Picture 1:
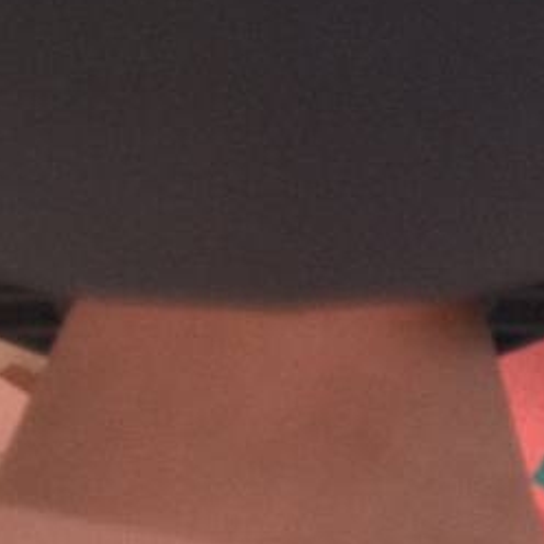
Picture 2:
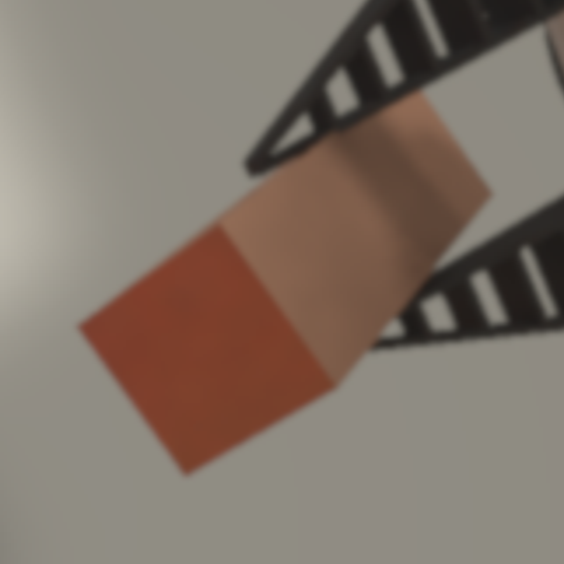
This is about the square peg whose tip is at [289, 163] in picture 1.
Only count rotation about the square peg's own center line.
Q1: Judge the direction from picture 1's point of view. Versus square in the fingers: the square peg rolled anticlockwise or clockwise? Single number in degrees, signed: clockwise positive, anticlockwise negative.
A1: 12

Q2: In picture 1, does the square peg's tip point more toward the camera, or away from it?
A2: Away

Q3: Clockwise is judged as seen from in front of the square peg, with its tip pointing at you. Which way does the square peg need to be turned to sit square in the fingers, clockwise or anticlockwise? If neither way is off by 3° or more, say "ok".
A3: Clockwise
